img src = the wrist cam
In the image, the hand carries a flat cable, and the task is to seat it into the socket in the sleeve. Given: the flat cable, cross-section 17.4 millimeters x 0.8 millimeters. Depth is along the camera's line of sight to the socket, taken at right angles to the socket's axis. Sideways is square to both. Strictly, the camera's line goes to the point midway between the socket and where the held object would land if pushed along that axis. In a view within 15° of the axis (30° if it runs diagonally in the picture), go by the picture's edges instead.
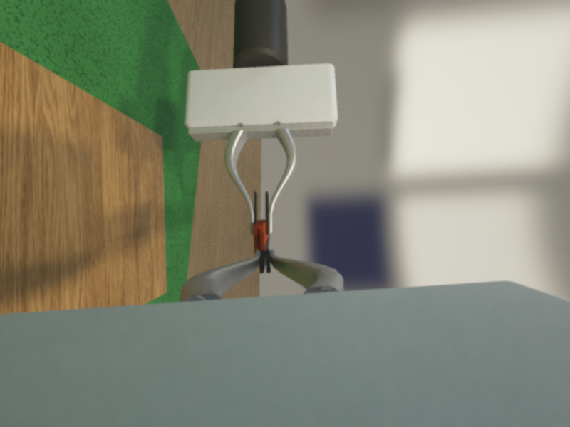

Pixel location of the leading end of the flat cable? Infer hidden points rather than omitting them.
(268, 245)
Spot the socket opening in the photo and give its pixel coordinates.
(258, 240)
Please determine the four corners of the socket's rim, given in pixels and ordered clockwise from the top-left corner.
(257, 229), (259, 229), (260, 251), (258, 251)
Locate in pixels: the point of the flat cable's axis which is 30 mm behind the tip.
(265, 256)
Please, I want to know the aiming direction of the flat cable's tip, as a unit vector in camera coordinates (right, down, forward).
[0.01, -0.12, 0.99]
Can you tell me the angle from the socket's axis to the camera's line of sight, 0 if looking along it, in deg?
17°
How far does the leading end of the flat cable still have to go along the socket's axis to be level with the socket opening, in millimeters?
Unclear from this far: roughly 0 to 12 mm. A closer look would settle it.
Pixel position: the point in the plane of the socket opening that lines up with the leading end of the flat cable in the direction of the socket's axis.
(269, 243)
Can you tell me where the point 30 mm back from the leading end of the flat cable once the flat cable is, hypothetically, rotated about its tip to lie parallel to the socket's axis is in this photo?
(264, 258)
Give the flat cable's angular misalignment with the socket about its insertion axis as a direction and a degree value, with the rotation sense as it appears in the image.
clockwise 6 deg
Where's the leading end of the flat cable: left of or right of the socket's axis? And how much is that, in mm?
Right, 9 mm
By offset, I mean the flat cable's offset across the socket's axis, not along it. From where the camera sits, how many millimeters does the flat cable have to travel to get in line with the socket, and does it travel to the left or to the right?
9 mm, to the left
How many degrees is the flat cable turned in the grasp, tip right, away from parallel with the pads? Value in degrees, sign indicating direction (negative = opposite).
5
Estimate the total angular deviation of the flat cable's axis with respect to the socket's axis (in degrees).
2°
